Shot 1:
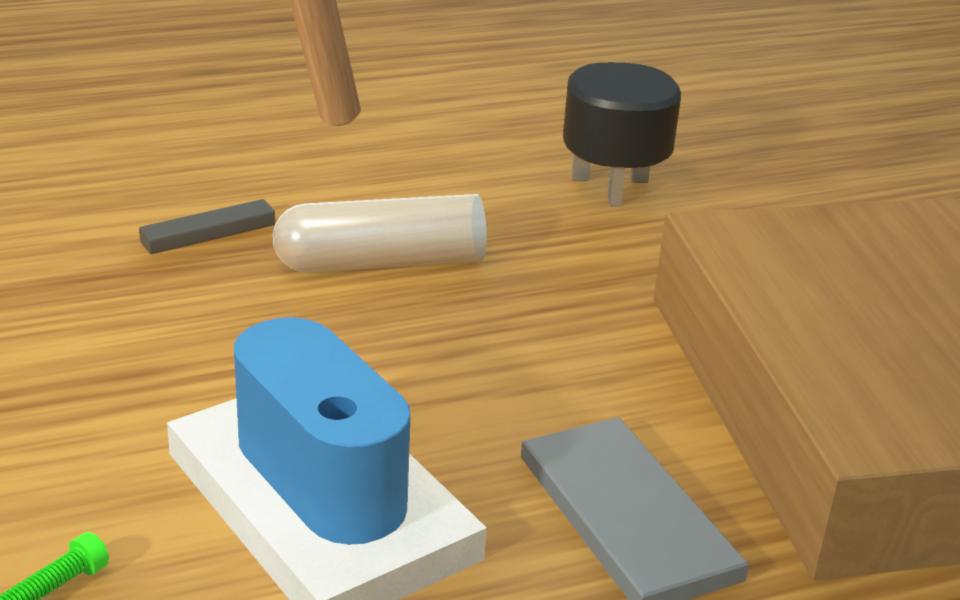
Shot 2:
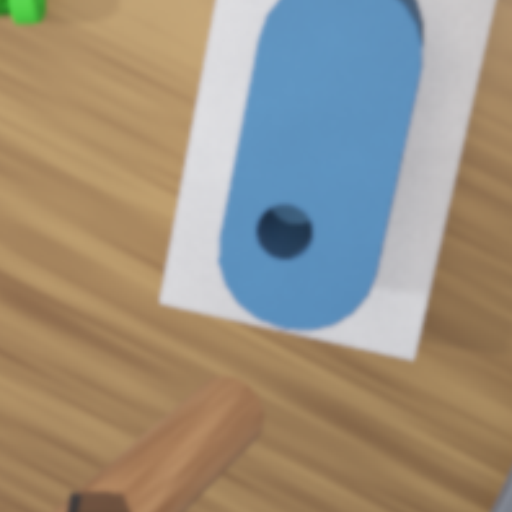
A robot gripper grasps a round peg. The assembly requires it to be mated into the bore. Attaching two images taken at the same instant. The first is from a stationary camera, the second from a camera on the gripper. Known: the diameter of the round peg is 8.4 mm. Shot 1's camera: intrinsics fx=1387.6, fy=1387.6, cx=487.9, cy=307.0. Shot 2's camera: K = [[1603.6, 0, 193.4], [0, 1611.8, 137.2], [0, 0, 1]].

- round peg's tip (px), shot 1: (341, 116)
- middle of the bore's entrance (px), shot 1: (337, 408)
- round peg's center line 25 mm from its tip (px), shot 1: (315, 10)
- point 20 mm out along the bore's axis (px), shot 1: (337, 335)
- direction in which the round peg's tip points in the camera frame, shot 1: [0.12, 0.70, 0.70]
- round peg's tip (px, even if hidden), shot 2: (233, 408)
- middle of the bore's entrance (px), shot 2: (284, 232)
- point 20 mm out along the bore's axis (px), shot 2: (272, 268)
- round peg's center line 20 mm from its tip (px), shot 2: (156, 479)
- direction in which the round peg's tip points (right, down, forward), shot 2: [0.41, -0.20, 0.89]
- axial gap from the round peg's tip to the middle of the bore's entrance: 73.3 mm
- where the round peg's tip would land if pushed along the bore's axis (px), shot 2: (288, 236)
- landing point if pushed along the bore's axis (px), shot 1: (341, 408)
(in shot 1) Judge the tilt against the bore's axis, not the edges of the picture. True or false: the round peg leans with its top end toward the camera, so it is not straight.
True
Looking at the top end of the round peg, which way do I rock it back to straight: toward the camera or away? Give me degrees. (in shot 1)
Away from the camera, 12°
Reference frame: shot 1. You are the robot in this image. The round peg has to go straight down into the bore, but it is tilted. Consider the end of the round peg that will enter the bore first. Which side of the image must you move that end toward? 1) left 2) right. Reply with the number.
1
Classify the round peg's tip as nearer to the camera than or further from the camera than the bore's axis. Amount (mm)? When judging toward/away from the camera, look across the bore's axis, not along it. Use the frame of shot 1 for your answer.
nearer, 0.2 mm
